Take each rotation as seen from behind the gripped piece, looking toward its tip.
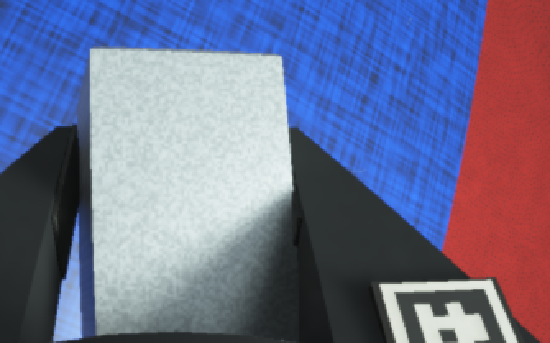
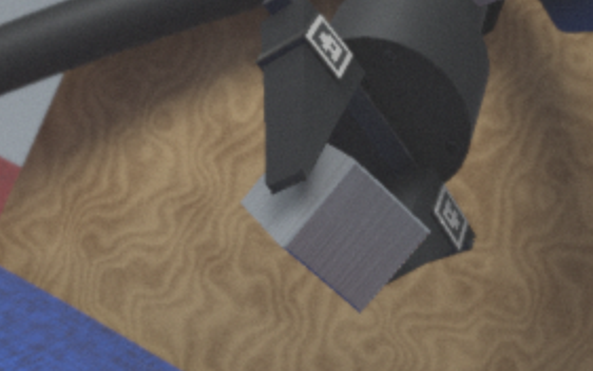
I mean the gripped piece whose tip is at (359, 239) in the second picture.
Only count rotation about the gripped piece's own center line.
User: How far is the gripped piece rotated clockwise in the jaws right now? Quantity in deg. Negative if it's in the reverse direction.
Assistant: +12.0
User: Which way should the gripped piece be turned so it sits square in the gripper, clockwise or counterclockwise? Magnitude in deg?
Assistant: counterclockwise, 12.0°
